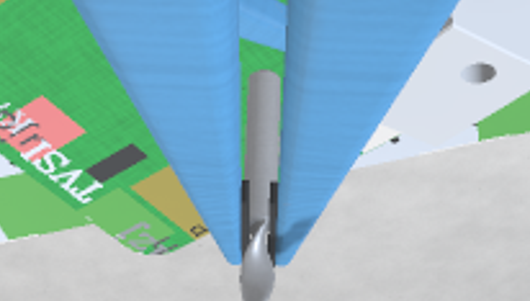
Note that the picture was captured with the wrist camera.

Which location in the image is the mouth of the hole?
[478, 73]
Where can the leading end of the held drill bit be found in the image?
[264, 77]
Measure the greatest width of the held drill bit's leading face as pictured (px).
26
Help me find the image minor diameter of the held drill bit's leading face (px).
15
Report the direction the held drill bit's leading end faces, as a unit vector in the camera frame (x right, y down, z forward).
[0.02, -0.91, 0.42]
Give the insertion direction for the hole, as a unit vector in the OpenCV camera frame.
[0.02, -0.91, 0.42]
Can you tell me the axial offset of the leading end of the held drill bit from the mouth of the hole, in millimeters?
1
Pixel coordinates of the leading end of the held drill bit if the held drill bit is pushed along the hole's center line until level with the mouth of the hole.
[264, 73]
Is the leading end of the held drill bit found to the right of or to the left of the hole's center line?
left
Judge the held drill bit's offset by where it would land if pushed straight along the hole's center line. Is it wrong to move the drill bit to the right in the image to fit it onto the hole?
No
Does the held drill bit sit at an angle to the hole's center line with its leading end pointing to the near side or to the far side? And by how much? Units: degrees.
0 degrees
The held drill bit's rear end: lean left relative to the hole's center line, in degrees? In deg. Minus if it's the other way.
0
